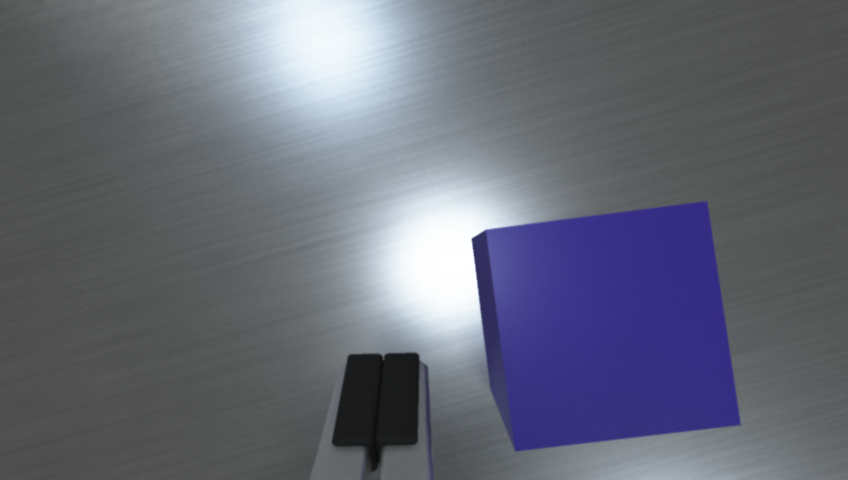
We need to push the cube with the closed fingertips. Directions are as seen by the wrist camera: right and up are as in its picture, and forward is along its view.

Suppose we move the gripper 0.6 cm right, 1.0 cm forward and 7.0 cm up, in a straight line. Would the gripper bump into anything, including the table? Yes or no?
No

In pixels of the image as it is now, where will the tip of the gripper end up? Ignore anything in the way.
[417, 7]

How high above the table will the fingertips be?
1.7 cm

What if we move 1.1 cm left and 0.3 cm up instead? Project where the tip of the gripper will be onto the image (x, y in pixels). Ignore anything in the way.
[324, 350]

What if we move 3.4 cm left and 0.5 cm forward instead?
[210, 361]

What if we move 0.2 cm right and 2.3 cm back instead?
[384, 413]
